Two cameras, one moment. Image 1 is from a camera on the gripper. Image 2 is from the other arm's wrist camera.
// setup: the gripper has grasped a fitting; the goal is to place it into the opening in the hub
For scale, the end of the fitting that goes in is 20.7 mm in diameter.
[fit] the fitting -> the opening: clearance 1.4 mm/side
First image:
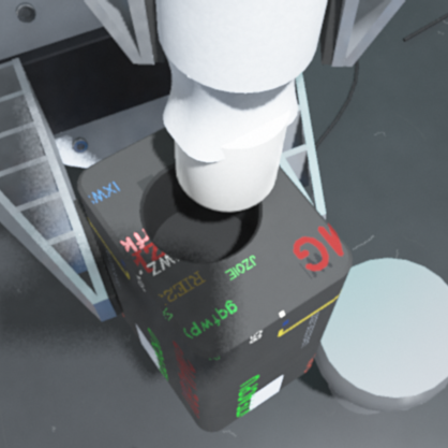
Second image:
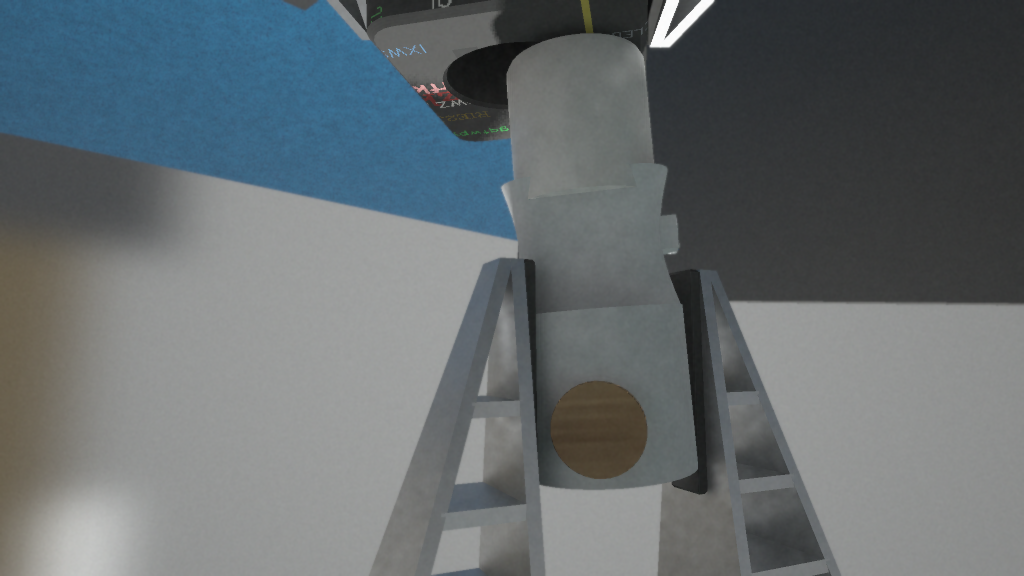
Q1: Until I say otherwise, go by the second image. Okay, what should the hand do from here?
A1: Shift the fitting 8.4 mm to the left and 5.5 mm away from the viewer. Then slide it straight in.
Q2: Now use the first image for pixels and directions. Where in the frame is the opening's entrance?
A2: [201, 208]
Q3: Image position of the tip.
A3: [226, 170]
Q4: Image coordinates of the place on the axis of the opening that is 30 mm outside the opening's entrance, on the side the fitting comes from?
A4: [197, 109]
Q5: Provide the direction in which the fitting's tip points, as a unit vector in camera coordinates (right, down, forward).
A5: [-0.09, 0.39, 0.91]
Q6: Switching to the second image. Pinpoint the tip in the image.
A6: [573, 65]
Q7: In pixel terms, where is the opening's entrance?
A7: [520, 79]
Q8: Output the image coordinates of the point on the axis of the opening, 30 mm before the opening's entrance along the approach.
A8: [527, 264]
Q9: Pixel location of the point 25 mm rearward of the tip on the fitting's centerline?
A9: [587, 229]
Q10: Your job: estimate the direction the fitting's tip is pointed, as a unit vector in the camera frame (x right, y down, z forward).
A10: [-0.07, -0.99, 0.09]
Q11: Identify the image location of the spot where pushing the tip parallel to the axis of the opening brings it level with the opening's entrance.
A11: [573, 60]
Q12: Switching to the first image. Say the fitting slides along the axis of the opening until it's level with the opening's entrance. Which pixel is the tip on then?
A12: [226, 172]
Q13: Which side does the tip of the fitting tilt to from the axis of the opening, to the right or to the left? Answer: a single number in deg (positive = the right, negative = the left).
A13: -2
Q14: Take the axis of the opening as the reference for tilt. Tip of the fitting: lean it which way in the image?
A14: Right
